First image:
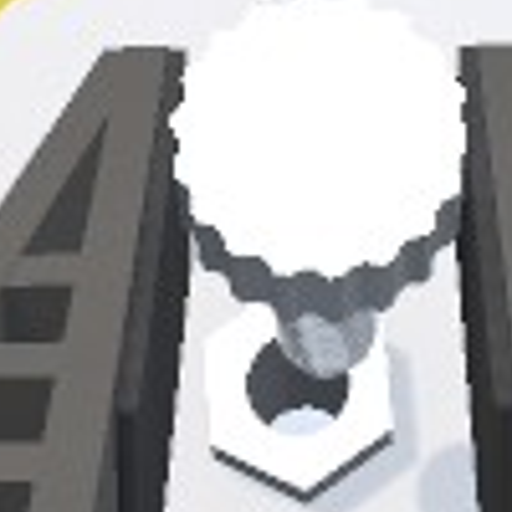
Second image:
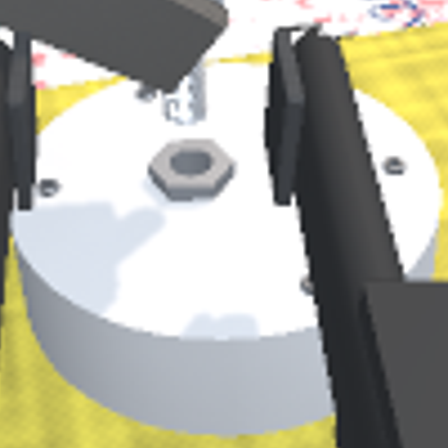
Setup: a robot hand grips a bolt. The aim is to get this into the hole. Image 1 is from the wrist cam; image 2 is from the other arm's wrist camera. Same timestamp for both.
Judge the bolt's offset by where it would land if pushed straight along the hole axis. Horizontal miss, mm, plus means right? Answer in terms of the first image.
3 mm
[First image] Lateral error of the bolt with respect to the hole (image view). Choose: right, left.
Right
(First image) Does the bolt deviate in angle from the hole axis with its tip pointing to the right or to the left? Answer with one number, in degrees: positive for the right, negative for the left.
-1
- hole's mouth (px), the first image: (298, 383)
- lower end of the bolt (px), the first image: (326, 325)
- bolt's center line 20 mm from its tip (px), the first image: (322, 218)
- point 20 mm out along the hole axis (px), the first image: (288, 289)
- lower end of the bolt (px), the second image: (185, 114)
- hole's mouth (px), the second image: (191, 162)
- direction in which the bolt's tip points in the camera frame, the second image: [0.08, 0.82, 0.57]
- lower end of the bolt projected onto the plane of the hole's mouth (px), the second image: (189, 170)
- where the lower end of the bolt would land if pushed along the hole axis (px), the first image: (330, 384)
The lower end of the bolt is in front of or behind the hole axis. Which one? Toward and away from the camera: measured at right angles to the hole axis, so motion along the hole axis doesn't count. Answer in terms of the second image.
in front
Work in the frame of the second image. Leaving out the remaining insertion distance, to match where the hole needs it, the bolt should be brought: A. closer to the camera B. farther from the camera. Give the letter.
B
